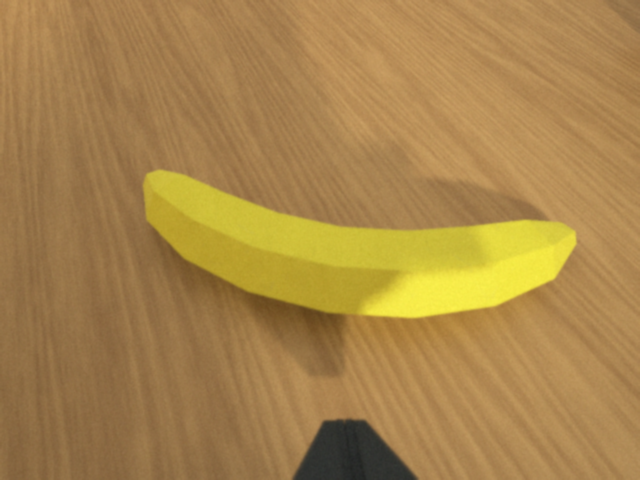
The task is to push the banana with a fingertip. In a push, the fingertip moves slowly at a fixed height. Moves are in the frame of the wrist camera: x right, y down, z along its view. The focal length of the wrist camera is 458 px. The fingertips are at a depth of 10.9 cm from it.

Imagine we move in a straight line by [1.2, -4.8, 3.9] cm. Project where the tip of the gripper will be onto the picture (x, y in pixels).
[375, 230]

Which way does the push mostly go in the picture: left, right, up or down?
up

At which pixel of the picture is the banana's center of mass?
[339, 251]

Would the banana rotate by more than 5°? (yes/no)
yes
